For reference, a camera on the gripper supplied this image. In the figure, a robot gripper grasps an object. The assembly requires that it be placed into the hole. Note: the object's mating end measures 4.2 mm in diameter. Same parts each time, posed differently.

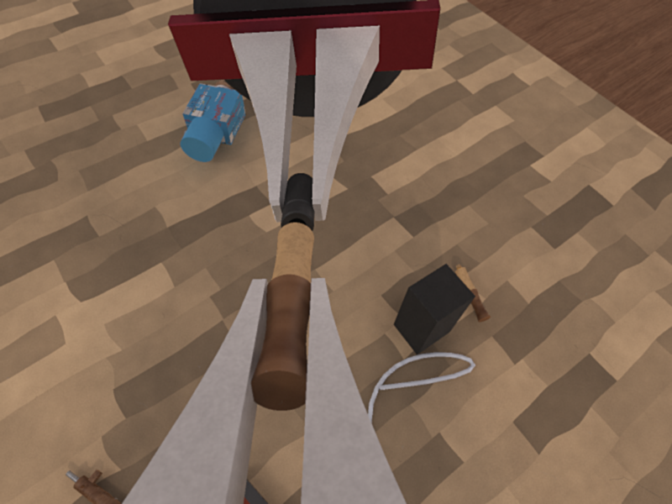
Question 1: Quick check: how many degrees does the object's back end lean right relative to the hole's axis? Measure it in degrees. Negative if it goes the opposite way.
0.0
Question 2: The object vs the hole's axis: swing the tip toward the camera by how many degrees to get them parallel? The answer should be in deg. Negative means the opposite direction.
0.0
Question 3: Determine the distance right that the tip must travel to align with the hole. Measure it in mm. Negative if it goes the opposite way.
0.0
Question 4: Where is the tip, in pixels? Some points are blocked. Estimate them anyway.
[296, 228]
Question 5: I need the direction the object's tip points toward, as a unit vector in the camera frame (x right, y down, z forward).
[-0.02, -0.58, 0.82]

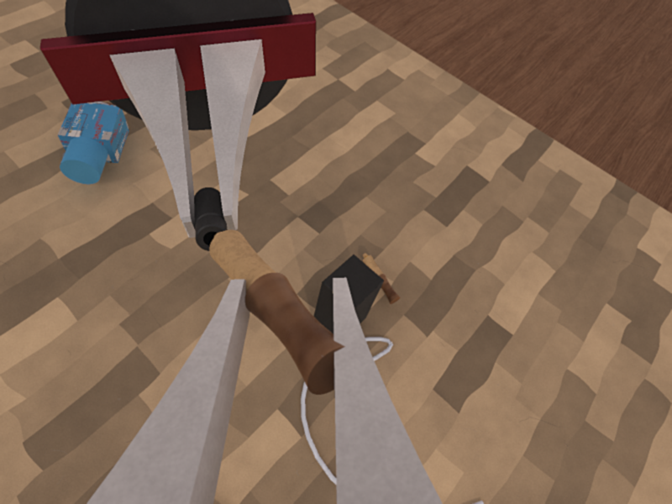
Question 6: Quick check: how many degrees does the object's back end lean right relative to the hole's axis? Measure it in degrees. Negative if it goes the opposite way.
18.9
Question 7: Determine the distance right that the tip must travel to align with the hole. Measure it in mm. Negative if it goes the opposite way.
-2.1
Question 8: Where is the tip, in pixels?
[220, 237]
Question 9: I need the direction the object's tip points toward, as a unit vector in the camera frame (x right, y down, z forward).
[-0.56, -0.48, 0.68]

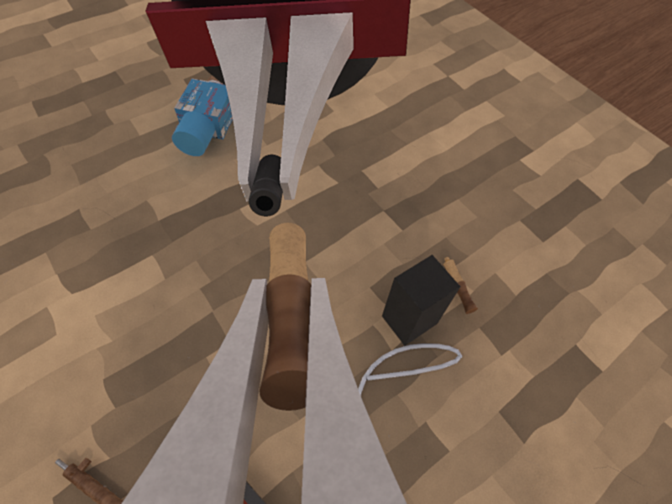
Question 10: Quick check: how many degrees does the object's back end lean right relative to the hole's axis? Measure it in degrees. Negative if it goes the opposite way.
4.7
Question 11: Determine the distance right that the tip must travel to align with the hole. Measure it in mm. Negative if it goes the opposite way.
-7.1
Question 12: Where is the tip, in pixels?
[287, 228]
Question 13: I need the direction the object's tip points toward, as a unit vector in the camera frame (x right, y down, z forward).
[-0.10, -0.58, 0.81]

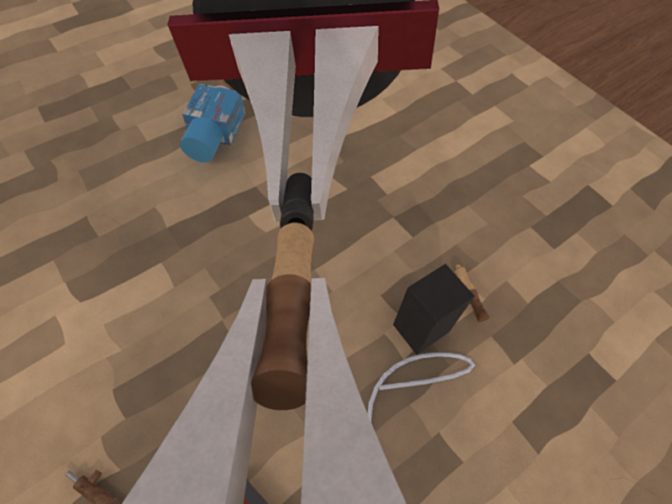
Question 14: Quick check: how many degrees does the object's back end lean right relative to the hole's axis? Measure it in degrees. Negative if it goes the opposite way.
0.1
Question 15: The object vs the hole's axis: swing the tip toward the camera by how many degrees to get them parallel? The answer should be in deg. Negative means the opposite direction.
0.2
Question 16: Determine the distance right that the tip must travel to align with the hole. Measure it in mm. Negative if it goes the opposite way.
-0.1
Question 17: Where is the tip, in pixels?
[296, 228]
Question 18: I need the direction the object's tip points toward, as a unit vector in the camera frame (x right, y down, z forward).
[-0.02, -0.57, 0.82]

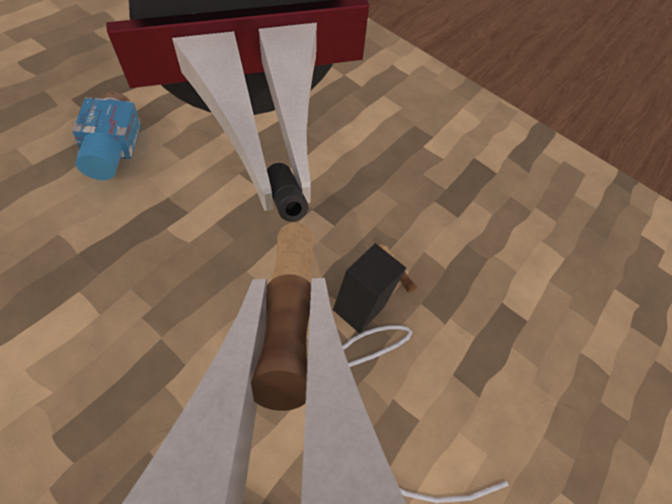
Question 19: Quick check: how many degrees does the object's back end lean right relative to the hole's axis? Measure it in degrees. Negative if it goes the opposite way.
-15.3
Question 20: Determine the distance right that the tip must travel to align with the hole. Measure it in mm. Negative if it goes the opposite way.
1.4
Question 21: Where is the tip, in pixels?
[296, 228]
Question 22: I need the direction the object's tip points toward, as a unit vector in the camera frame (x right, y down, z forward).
[-0.02, -0.58, 0.82]

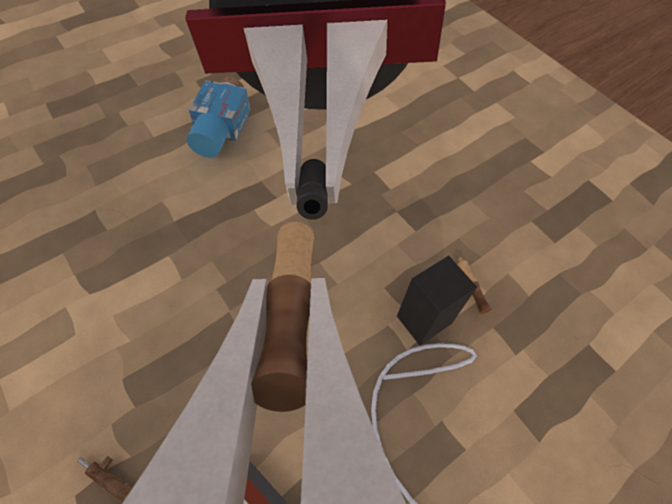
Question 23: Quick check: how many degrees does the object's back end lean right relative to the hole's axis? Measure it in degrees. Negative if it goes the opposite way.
0.1
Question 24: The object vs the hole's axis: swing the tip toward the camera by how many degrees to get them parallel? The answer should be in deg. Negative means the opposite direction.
-0.9
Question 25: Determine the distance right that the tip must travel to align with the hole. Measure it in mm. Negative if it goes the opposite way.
3.7
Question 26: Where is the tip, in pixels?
[296, 227]
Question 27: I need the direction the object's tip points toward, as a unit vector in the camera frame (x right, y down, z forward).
[-0.02, -0.59, 0.81]

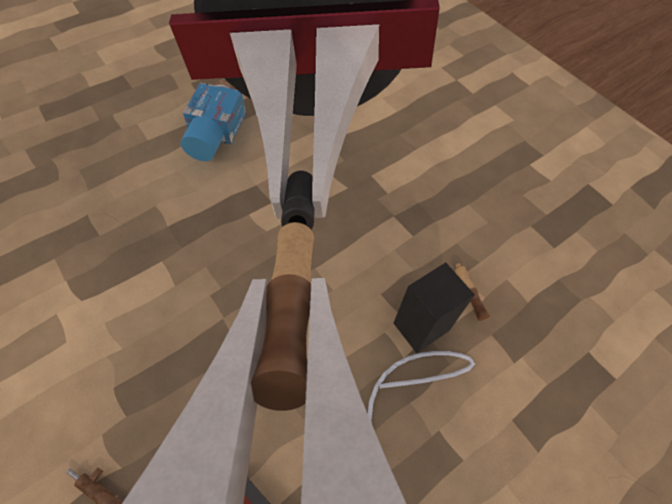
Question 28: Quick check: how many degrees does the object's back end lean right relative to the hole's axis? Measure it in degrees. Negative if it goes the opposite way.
0.0
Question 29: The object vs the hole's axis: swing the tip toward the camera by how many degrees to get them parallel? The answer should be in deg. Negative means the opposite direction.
0.0
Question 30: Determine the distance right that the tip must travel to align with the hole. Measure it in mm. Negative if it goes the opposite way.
0.0
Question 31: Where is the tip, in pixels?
[296, 228]
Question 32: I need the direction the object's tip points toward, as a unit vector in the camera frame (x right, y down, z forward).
[-0.02, -0.58, 0.82]

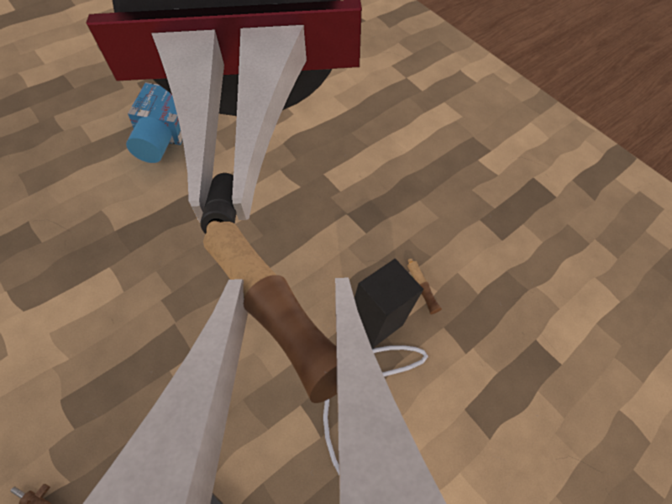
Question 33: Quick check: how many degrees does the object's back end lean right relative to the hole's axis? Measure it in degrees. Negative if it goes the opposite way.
31.7
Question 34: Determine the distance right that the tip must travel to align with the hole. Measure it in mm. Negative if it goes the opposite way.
0.9
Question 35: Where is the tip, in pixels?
[213, 226]
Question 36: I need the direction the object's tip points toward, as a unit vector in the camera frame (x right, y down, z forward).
[-0.58, -0.58, 0.56]
